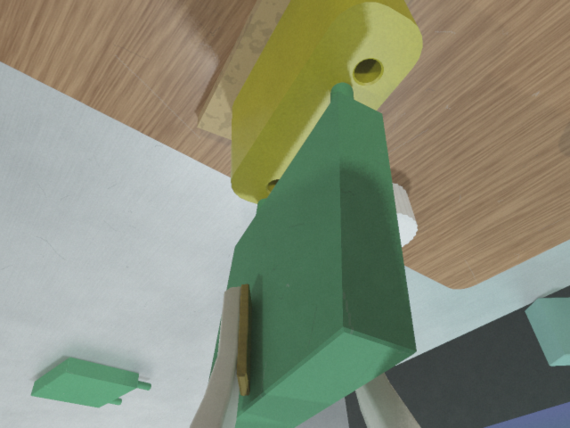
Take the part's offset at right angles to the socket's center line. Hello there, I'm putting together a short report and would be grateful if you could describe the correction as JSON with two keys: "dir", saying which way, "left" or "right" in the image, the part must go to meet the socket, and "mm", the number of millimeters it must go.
{"dir": "right", "mm": 5.6}
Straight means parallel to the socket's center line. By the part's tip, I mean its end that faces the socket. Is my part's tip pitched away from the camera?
Yes.
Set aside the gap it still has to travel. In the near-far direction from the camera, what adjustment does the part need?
Move it nearer the camera.
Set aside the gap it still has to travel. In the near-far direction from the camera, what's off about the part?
It's too far from the camera.
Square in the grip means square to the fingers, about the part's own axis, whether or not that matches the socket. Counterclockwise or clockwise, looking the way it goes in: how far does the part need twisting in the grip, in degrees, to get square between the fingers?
counterclockwise, 29 degrees
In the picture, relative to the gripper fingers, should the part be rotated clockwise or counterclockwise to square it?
It should be rotated counterclockwise.
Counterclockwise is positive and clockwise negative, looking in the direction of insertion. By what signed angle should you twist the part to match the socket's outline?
-3°
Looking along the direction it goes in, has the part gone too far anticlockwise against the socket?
Yes
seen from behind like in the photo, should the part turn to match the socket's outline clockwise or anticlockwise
clockwise
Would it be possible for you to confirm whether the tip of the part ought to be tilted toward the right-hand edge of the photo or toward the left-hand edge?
It ought to be tilted toward the left-hand edge.
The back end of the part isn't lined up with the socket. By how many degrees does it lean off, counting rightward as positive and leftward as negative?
-7°
